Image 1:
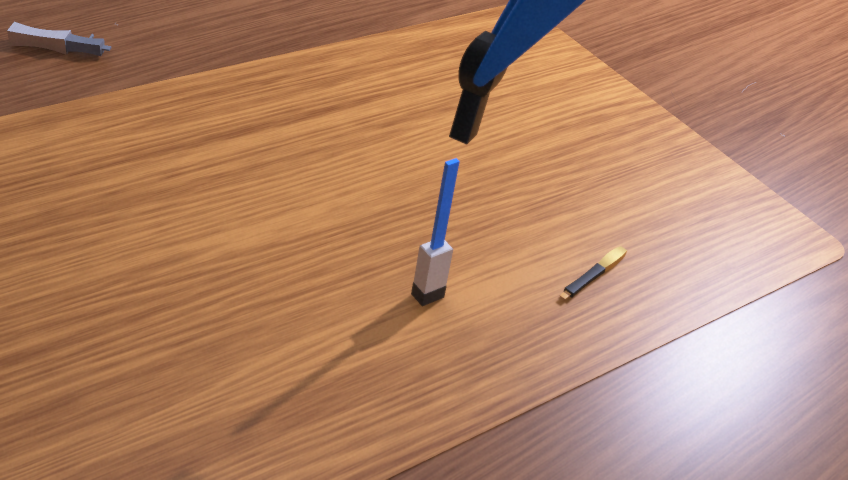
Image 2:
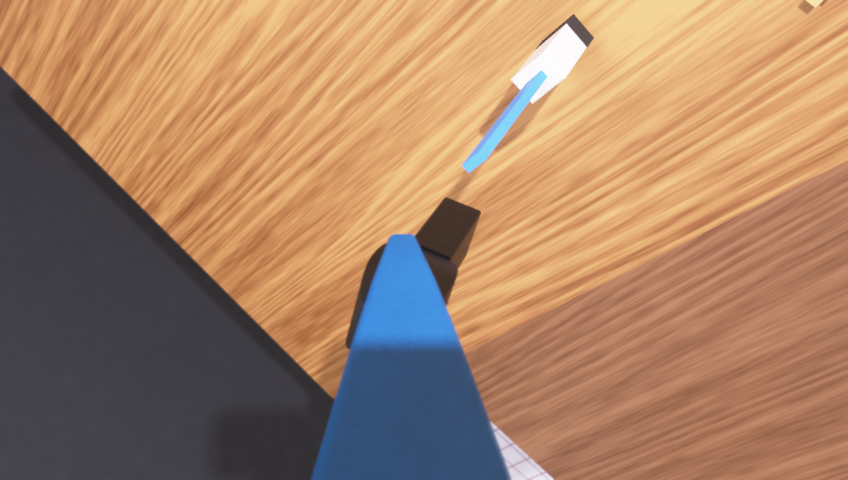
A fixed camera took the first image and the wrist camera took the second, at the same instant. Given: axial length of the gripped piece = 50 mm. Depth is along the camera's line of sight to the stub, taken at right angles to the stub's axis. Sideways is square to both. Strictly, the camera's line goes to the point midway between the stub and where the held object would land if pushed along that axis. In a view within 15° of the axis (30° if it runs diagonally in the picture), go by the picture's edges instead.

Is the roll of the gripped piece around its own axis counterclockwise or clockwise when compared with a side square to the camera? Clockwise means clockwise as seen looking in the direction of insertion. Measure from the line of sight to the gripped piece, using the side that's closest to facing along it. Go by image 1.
clockwise
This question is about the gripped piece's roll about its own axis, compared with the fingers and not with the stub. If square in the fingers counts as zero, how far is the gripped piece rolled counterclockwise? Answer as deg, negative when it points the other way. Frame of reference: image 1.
-15
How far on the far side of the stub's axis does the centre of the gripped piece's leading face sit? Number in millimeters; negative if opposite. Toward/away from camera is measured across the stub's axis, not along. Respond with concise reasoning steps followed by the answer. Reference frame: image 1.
Image 1: leading end at (462, 135), stub at (452, 161)
Image 2: leading end at (455, 227), stub at (473, 162)
Let g be the gap along the axis, d the offset away from image 1's camera, and s the offset to the right in image 1
s ≈ 2.8 mm
In image 1 it looks 12.7 mm out along the axis: 0.81 g + 0.59 d = 12.7
In image 2 it looks 15.1 mm out along the axis: 0.58 g - 0.66 d - 0.47 s = 15.1
Solving: g = 20.6 mm, d = -6.8 mm
So: -6.8
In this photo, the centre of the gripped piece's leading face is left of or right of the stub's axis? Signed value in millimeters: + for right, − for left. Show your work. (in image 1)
Leading end at (462, 135), stub at (452, 161)
Gap along the axis ≈ 20.6 mm
Pushed straight on, it lands at (456, 170)
Its miss has a component of 5.7 px right
Scale that way ≈ 2.06 px/mm
Offset = 5.7 / 2.06 = 2.8 mm
So: 2.8
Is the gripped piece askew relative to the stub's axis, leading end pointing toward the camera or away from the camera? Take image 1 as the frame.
toward
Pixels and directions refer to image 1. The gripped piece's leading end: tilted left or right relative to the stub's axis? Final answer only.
left
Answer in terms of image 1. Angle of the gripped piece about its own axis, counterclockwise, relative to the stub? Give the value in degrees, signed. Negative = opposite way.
30
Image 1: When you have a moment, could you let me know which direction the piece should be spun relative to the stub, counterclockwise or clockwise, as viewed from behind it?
Clockwise
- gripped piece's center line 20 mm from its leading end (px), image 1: (474, 98)
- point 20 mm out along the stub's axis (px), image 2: (444, 201)
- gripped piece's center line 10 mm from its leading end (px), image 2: (443, 244)
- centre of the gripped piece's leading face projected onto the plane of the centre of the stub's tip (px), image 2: (484, 185)
